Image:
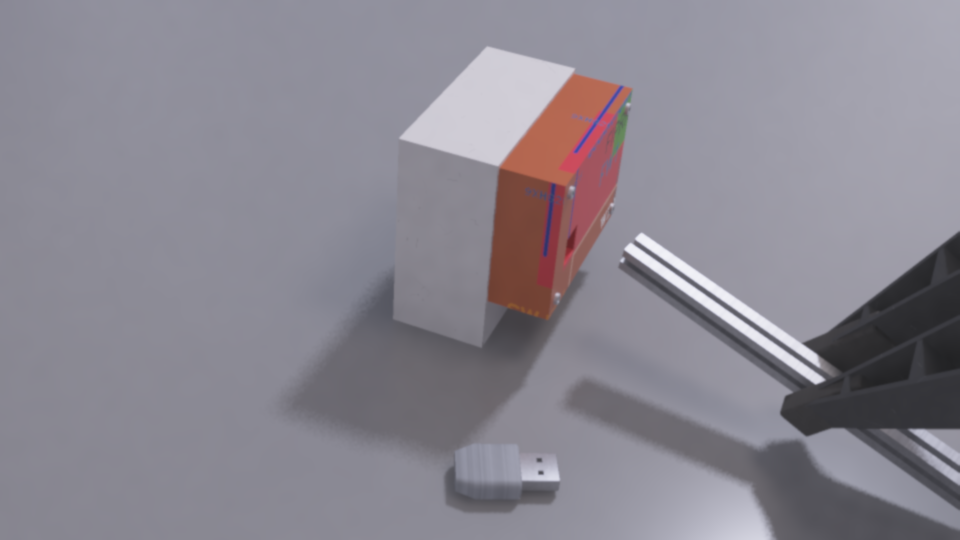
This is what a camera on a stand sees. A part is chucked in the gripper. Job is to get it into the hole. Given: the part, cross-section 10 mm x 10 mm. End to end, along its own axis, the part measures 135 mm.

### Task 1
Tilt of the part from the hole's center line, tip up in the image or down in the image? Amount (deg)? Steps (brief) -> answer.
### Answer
Tip at (629, 250)
50 mm back along its center line: (752, 337)
If it were straight, that would be at (776, 292)
The difference has a component of 48.7 px down in the image
At about 3.08 px/mm, that's 48.7 / 3.08 = 15.8 mm
Its tail end leans asin(15.8 / 50) = 18° that way, so its tip points up in the image
Final answer: up, 18 degrees
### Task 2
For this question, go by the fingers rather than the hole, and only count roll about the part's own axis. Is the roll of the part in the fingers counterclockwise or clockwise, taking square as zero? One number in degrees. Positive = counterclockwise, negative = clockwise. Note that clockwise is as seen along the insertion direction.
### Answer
-1
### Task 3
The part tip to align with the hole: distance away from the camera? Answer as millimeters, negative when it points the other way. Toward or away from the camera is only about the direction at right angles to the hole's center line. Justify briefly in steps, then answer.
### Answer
Tip at (629, 250), hole at (570, 245)
Gap along the axis ≈ 18.9 mm
Pushed straight in, it lands at (576, 235)
Its miss has a component of 3.3 px away from the camera
Scale that way ≈ 0.6 px/mm
Offset = 3.3 / 0.6 = 5.5 mm
Final answer: -5.5
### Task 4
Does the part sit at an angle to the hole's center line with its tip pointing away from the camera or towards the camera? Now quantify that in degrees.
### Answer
away, 6 degrees
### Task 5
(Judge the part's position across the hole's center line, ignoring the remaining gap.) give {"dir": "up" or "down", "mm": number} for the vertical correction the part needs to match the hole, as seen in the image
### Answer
{"dir": "down", "mm": 3.9}
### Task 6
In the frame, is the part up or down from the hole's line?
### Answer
It's up from the line in the frame.
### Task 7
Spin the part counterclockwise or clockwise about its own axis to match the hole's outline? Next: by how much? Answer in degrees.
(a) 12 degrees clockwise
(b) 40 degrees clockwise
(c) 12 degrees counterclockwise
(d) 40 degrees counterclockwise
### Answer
a
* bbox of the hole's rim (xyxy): [563, 224, 577, 265]
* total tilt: 19 degrees
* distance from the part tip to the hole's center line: 6.6 mm
